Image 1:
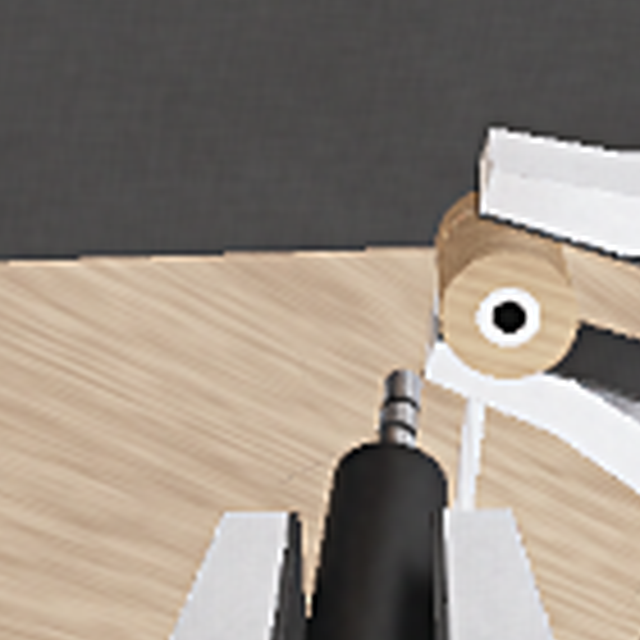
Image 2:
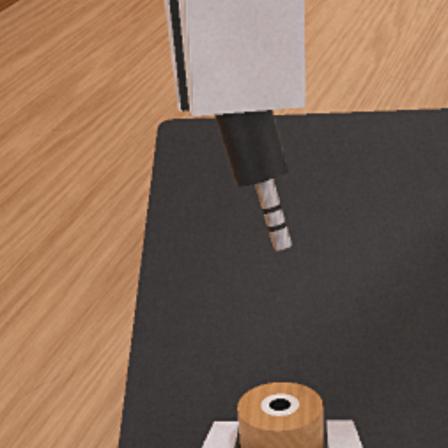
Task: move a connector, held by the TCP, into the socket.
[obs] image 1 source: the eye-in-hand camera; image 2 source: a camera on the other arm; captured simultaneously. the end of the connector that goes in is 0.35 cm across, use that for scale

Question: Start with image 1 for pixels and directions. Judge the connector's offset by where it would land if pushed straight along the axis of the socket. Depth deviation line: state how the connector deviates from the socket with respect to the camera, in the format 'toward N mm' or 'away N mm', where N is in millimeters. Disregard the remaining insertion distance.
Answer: toward 5.8 mm

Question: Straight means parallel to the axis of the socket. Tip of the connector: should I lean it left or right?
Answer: Left.

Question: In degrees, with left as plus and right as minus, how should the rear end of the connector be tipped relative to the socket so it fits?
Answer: -5°

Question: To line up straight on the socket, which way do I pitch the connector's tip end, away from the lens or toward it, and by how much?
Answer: Away from the lens, 12°

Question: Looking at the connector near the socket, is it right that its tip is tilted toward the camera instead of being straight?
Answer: Yes

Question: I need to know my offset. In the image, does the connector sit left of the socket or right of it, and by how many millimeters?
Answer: Left of it, 11.1 mm

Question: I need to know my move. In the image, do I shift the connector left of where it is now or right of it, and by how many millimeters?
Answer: Right of it, 11.1 mm

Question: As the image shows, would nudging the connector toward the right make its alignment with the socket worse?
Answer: No
